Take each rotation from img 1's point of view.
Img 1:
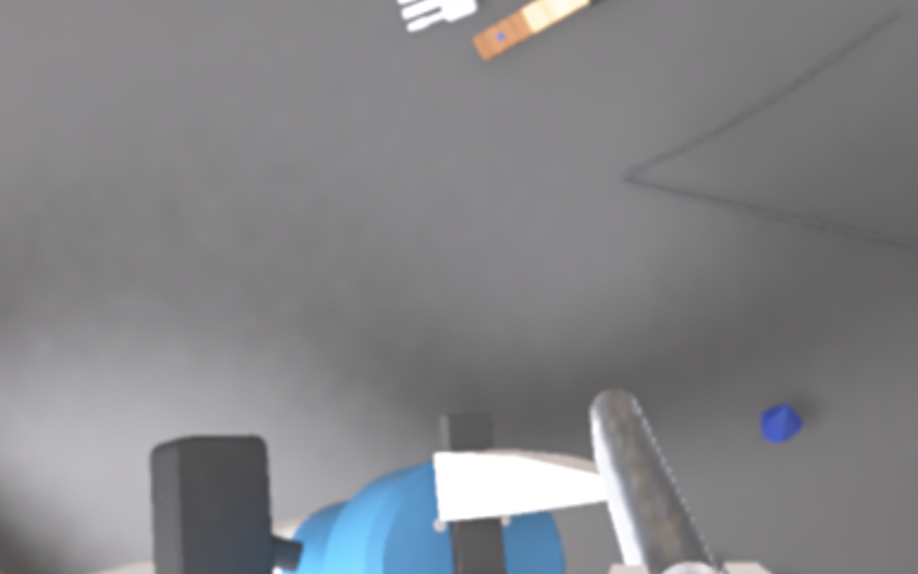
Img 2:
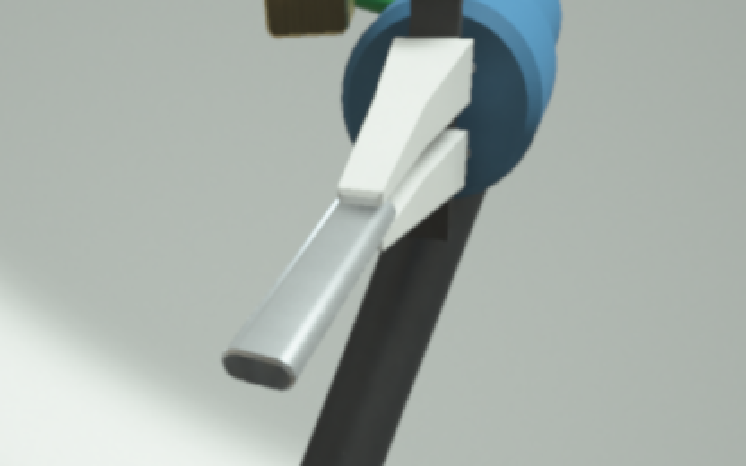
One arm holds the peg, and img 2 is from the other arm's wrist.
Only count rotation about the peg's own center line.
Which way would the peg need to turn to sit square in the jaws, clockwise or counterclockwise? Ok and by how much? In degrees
Clockwise, 6°
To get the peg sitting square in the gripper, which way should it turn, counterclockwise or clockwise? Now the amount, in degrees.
Clockwise, 6°
